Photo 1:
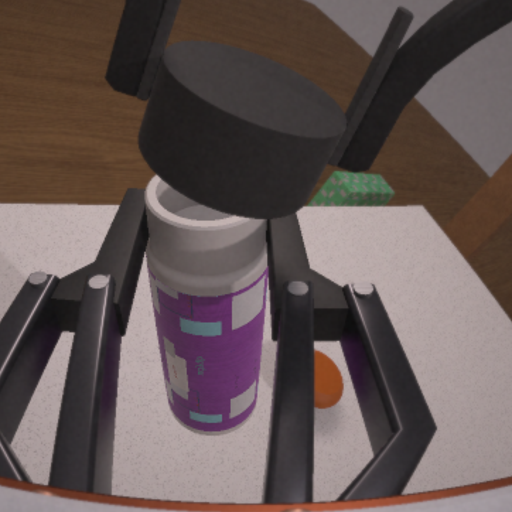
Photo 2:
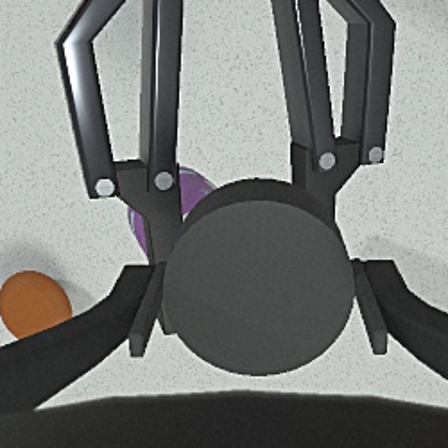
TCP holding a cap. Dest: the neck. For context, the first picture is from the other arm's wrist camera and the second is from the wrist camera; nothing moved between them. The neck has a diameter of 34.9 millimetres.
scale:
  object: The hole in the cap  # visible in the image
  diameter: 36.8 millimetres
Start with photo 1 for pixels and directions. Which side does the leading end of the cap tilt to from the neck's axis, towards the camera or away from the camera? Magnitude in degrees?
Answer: 0 degrees
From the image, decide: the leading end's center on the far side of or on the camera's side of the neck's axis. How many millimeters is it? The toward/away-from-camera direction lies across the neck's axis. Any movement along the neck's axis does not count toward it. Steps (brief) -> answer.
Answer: Photo 1: leading end at (225, 159), neck at (206, 189)
Photo 2: leading end at (259, 260), neck at (255, 304)
Let g be the gap along the axis, d the offset away from photo 1's camera, and s the offset to the right in photo 1
s ≈ 4.7 mm
In photo 1 it looks 6.4 mm out along the axis: 0.82 g + 0.57 d - 0.01 s = 6.4
In photo 2 it looks 7.4 mm across the axis (right is positive): -0.53 d - 0.85 s = 7.4
Solving: g = 22.8 mm, d = -21.5 mm
So: camera's side, 21.5 mm
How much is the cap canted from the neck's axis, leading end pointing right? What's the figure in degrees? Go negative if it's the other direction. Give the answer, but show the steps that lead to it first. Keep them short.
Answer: Leading end at (225, 159)
10 mm back along its center line: (241, 121)
If it were straight, that would be at (226, 118)
The difference has a component of 15.8 px right
At about 4.78 px/mm, that's 15.8 / 4.78 = 3.3 mm
Its rear end leans asin(3.3 / 10) = 19° that way, so its leading end points left
So: -19
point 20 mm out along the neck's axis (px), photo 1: (205, 125)
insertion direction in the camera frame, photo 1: [-0.01, 0.83, 0.56]
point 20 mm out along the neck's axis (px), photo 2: (281, 333)
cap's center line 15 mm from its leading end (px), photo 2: (258, 285)
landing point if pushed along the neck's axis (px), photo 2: (231, 234)
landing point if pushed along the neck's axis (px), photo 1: (225, 238)
